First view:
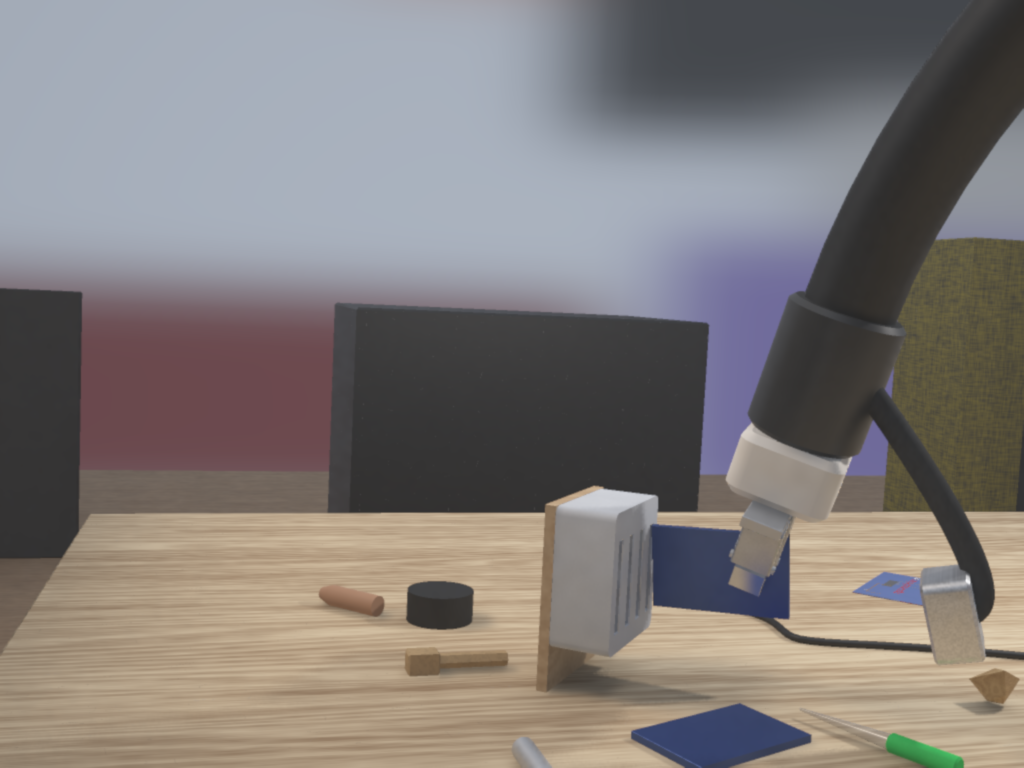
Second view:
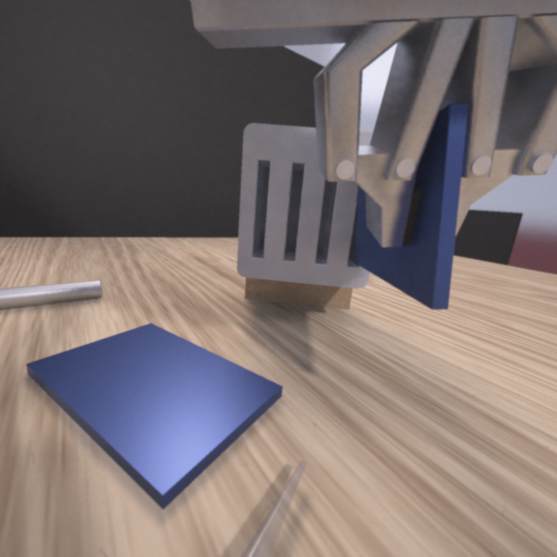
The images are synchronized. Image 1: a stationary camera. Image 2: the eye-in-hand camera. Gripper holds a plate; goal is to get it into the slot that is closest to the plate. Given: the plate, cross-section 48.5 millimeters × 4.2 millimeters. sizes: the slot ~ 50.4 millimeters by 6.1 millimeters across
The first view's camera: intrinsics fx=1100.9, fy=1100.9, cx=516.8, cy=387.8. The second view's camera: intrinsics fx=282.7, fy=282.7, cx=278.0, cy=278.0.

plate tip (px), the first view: x=653, y=564
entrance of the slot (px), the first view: x=649, y=567
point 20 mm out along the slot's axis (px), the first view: x=682, y=572
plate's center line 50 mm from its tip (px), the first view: x=739, y=572
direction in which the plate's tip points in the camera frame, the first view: [-0.93, -0.03, 0.38]
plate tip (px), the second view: x=360, y=216
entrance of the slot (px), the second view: x=360, y=220
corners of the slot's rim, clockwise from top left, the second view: x=362, y=168, x=374, y=169, x=358, y=267, x=347, y=266
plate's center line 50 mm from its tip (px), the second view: x=401, y=215
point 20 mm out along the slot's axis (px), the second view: x=370, y=222
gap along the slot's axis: 2.4 mm
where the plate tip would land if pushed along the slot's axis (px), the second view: x=359, y=216
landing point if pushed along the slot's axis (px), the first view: x=649, y=564
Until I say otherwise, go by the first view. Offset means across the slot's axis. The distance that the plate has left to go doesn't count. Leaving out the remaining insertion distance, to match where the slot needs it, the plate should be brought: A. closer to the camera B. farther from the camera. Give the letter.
B
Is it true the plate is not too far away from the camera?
Yes
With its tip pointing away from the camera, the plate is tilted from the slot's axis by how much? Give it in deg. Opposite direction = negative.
-2
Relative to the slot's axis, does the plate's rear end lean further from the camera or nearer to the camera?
further
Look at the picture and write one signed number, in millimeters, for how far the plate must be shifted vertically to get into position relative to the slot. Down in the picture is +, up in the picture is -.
+1.8 mm
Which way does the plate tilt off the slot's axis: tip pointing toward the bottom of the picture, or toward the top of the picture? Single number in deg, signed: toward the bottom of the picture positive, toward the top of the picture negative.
+3
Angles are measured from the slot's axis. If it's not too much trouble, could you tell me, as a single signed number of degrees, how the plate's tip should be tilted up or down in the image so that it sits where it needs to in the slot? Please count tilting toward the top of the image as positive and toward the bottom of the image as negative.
+3°
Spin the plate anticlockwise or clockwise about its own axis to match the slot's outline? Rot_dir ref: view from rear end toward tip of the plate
clockwise
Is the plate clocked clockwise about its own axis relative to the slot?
no
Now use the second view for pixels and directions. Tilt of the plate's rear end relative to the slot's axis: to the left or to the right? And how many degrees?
right, 3°
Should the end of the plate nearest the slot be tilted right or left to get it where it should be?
right
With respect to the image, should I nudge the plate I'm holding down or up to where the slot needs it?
down
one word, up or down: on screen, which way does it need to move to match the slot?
down
